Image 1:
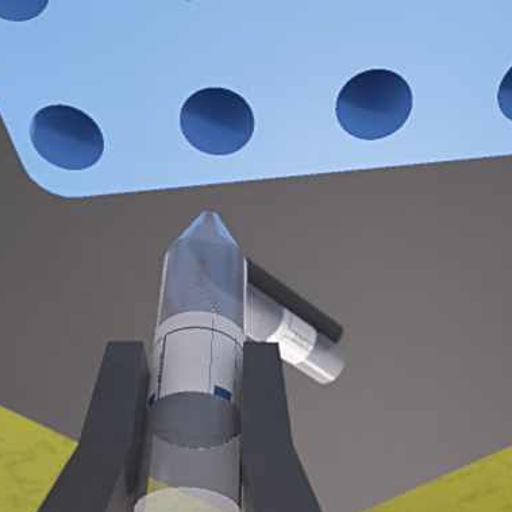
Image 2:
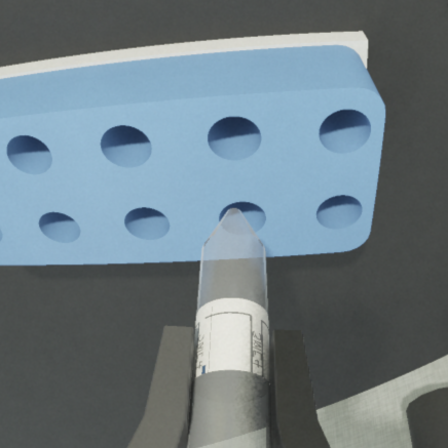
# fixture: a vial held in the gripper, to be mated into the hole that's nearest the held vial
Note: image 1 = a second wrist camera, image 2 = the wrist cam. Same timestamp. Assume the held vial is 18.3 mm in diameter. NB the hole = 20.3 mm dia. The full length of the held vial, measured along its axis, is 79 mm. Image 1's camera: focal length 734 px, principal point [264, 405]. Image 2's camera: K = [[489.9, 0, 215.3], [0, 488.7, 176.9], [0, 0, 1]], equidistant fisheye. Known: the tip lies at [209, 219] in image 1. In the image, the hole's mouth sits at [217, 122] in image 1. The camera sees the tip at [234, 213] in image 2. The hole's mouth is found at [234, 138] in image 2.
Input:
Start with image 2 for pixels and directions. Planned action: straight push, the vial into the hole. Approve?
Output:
Yes. It's lined up and straight, so slide it straight in.
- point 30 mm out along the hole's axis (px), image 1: [211, 191]
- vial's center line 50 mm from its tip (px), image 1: [197, 383]
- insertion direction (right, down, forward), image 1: [0.01, -0.80, 0.61]
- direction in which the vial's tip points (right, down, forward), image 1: [0.00, -0.80, 0.61]
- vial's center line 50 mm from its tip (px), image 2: [231, 354]
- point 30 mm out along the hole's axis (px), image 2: [234, 191]
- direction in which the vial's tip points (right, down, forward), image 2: [0.04, -0.63, 0.77]
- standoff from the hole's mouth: 40.6 mm
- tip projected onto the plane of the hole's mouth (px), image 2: [234, 138]
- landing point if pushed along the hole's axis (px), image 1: [217, 122]

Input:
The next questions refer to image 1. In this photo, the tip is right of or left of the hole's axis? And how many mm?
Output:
right, 0.1 mm
